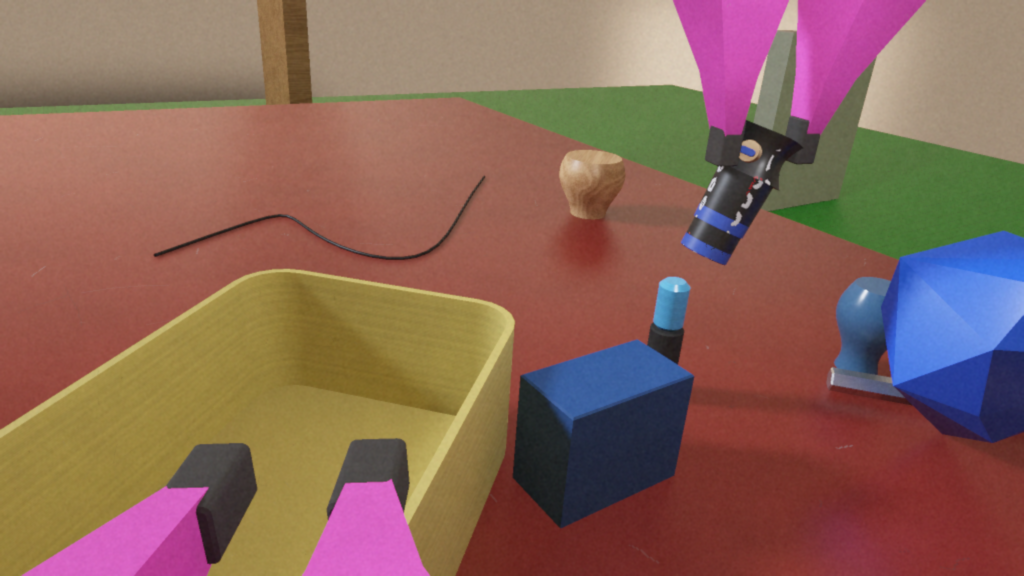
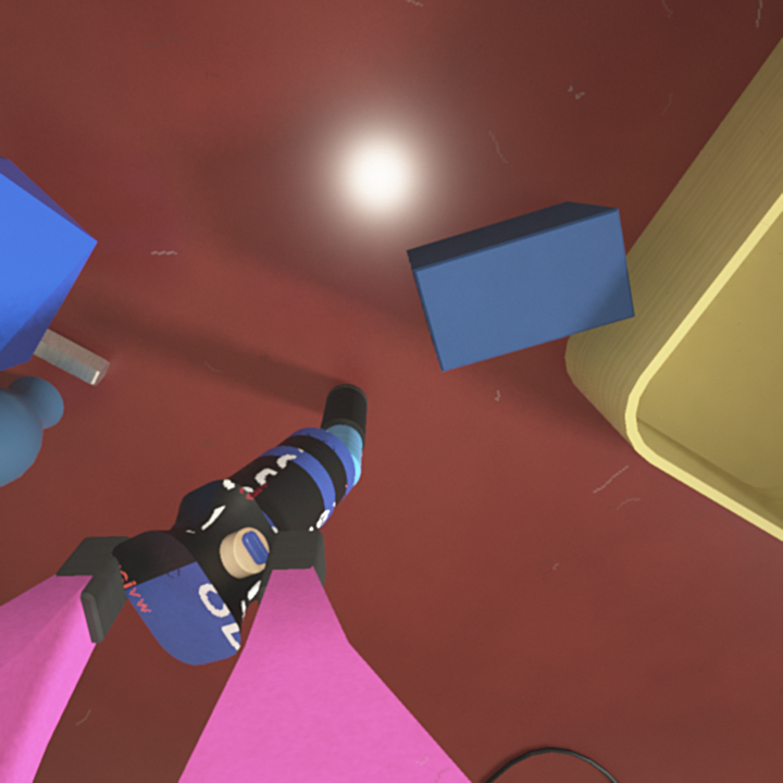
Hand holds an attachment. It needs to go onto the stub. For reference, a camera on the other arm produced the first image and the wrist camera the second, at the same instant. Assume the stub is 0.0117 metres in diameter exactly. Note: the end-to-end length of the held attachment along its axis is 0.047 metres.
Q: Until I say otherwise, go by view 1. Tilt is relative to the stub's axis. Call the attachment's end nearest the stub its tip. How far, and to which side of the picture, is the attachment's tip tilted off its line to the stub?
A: 18° to the left

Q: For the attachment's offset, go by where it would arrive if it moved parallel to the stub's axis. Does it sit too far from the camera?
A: No.

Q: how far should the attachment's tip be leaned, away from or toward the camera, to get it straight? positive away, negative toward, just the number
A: +15°

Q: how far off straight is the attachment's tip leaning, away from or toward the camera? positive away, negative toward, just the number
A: -15°

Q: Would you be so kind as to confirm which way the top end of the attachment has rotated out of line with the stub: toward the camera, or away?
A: Away

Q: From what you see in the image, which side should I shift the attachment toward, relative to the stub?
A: The left
